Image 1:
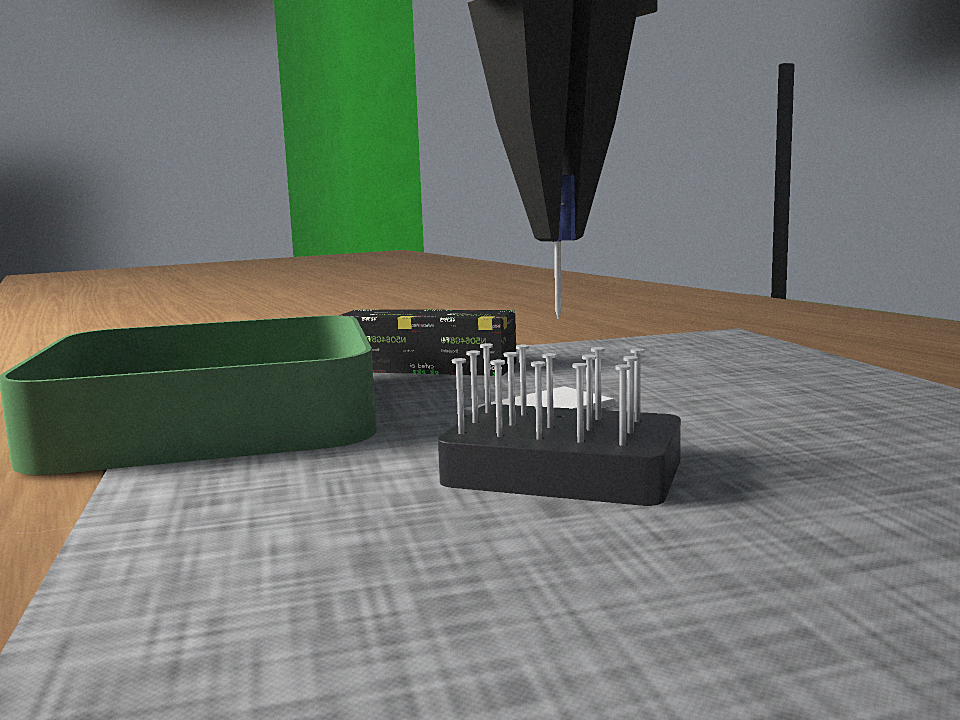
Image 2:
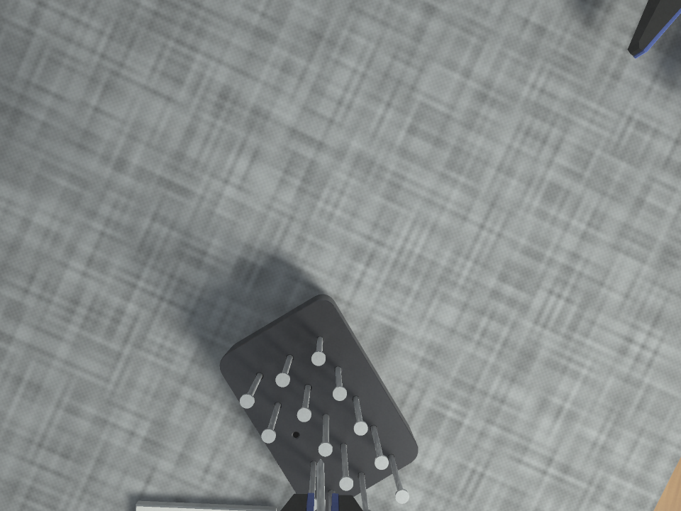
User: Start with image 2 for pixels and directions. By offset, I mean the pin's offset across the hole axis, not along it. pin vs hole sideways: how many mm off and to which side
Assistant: 11 mm, right

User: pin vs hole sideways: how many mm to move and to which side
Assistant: 11 mm, left

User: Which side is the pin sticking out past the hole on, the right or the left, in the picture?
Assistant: right

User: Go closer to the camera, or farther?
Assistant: Farther.

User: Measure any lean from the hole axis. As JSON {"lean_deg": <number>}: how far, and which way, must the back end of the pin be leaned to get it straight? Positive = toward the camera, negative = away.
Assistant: {"lean_deg": -2}

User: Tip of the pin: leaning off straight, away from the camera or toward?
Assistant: Away

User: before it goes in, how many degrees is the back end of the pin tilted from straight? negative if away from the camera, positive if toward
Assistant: +2°
